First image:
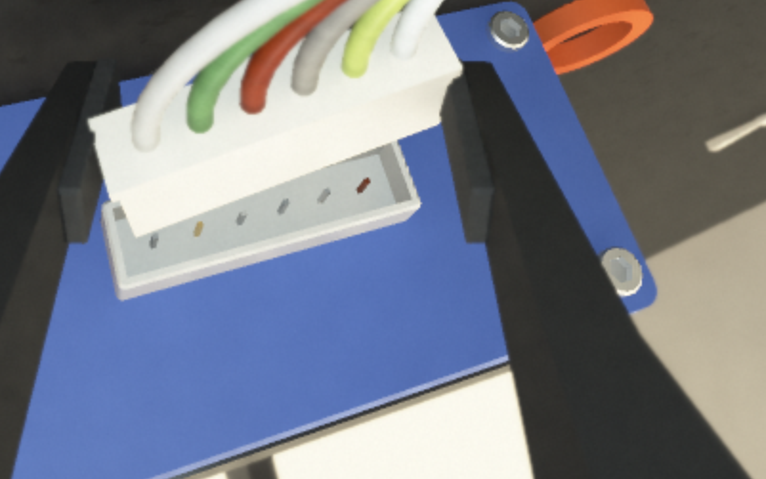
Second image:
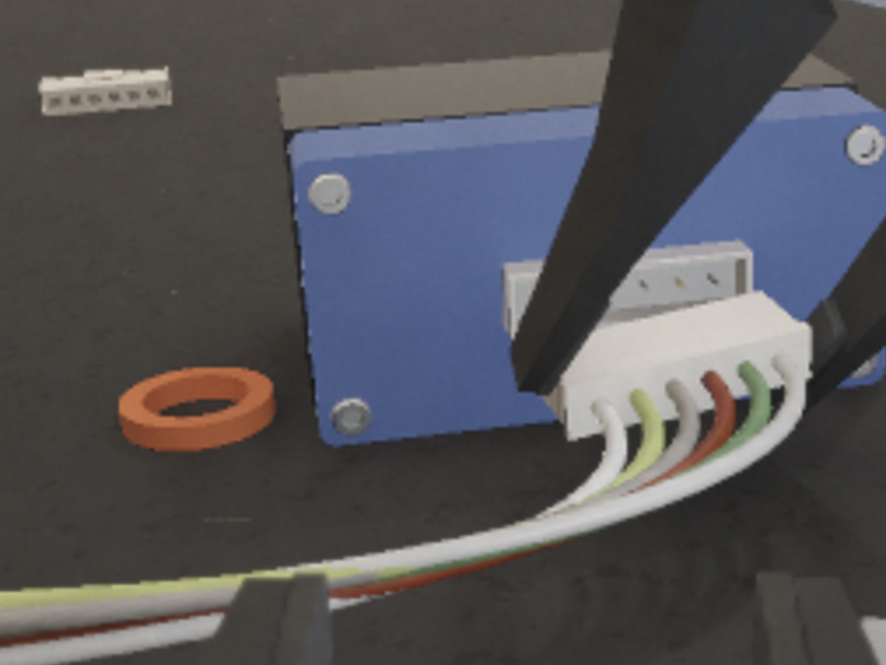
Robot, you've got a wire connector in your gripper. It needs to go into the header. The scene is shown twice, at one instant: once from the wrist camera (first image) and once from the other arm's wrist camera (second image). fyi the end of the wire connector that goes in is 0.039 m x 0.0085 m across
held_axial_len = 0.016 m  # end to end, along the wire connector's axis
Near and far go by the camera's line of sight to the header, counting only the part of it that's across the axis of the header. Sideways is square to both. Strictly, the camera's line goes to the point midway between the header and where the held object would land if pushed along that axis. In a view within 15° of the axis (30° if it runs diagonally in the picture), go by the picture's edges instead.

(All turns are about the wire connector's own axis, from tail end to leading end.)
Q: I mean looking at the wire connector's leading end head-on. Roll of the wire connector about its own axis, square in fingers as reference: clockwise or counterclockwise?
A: Clockwise

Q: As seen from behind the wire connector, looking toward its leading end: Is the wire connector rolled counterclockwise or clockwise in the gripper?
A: Counterclockwise
